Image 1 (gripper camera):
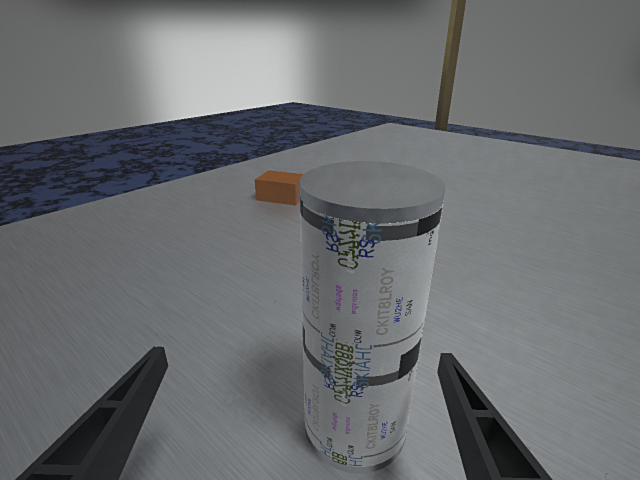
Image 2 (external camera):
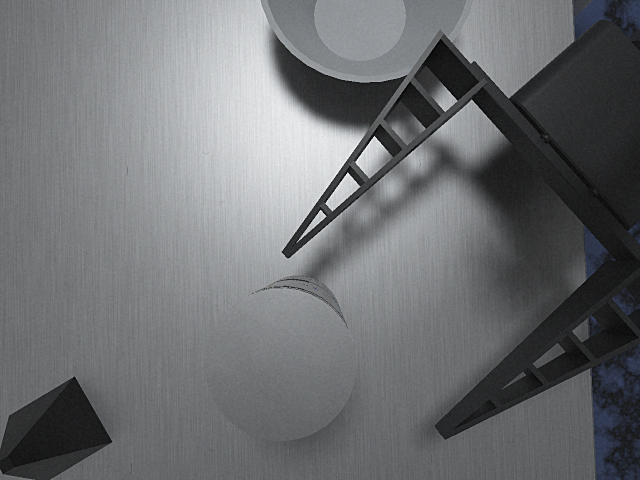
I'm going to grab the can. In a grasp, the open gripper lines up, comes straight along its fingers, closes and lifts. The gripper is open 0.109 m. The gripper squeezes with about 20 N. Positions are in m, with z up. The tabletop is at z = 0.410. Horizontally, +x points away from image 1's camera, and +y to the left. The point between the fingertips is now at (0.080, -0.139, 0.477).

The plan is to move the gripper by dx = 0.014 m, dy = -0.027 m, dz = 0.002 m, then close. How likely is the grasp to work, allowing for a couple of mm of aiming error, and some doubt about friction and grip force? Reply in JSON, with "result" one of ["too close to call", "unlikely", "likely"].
{"result": "too close to call"}
